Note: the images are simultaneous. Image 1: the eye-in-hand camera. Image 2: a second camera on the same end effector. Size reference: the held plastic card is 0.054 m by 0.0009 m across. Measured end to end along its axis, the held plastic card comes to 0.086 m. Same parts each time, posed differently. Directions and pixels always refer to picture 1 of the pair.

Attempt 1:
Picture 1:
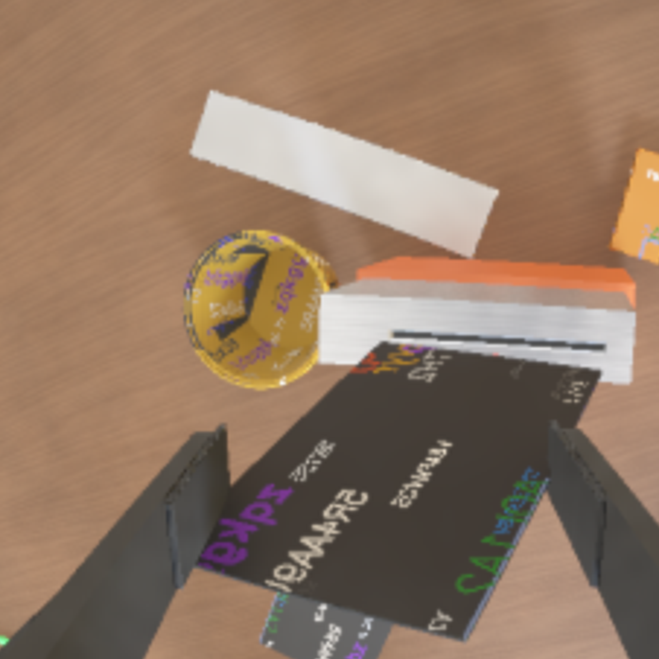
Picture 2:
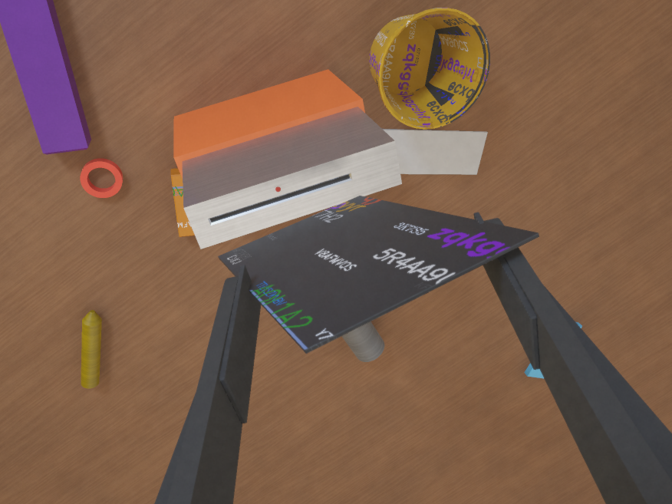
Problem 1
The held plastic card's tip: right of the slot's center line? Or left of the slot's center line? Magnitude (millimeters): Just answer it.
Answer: 0.0 mm
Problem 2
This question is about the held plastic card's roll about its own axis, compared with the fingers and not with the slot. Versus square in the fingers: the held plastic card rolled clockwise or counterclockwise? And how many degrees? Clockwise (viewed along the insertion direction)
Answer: counterclockwise, 4.3°
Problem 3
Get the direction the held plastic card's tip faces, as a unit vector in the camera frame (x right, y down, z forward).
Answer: [0.43, -0.49, 0.76]
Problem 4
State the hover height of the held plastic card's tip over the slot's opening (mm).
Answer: 21.5 mm

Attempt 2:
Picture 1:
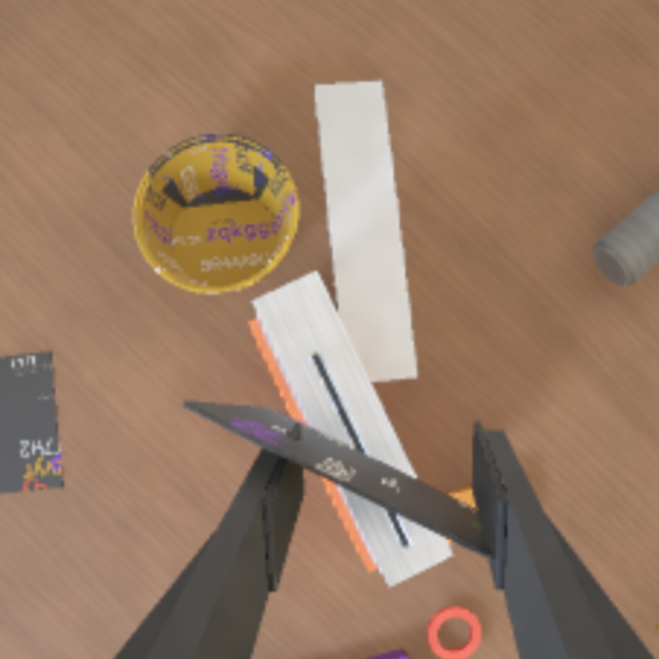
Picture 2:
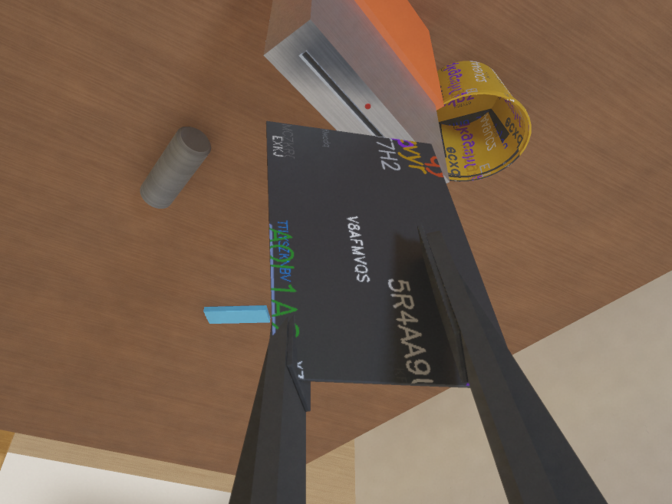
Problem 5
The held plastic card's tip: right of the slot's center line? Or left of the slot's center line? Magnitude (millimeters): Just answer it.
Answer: right, 1.8 mm
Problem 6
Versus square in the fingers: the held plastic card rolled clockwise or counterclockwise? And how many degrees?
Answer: clockwise, 26.9°
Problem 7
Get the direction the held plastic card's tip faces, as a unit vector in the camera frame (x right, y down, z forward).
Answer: [0.02, -0.01, 1.00]
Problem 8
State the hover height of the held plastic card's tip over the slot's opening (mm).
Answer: 12.3 mm

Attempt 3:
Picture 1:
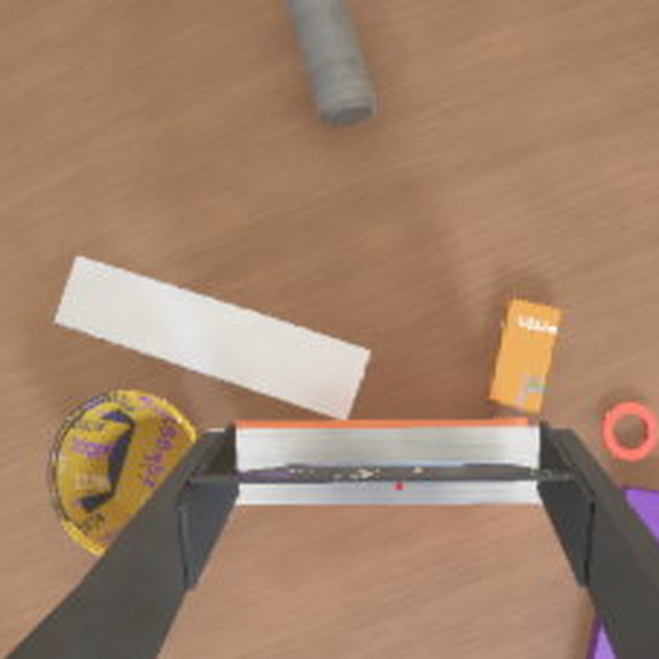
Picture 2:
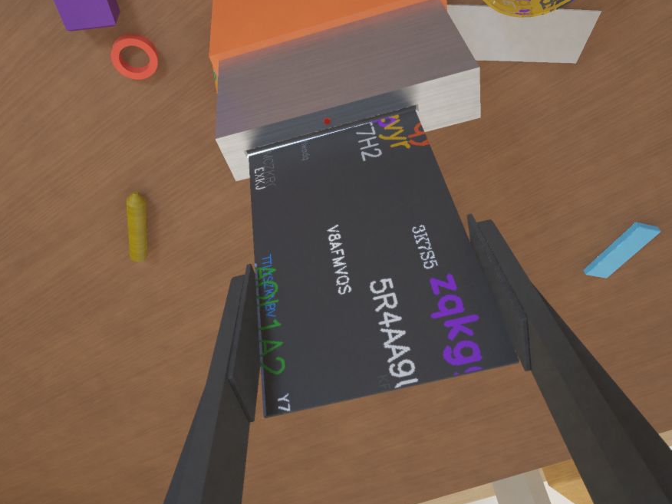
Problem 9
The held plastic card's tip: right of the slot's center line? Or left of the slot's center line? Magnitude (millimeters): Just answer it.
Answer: 0.0 mm
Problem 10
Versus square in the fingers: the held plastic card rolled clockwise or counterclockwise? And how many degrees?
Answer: 0.0°
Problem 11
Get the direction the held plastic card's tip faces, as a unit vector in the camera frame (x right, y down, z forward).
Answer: [0.05, 0.02, 1.00]
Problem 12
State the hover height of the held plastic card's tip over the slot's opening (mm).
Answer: 0.6 mm

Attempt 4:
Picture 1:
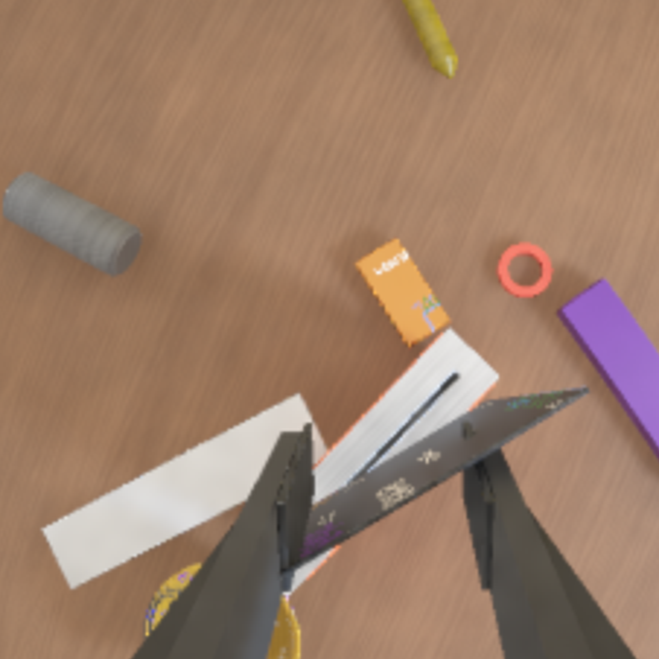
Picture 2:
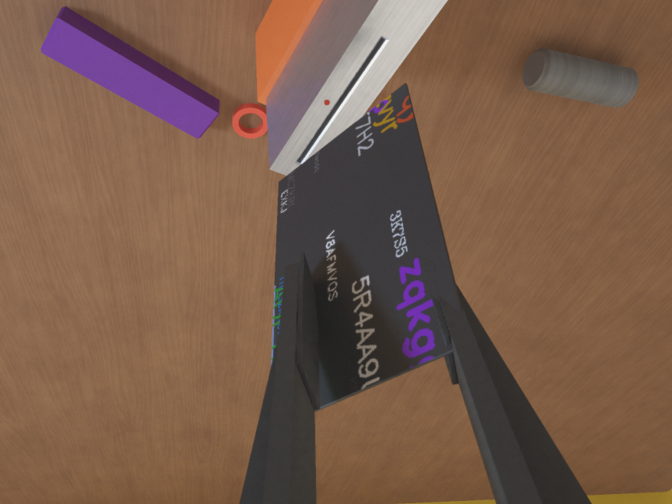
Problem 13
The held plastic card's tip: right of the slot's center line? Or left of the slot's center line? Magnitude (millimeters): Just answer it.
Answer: right, 1.9 mm
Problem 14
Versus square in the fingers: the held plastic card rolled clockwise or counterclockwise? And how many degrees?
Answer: counterclockwise, 30.4°
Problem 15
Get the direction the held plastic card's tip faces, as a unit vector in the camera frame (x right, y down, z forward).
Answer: [-0.05, -0.01, 1.00]
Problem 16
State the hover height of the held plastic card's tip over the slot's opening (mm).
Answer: 18.6 mm
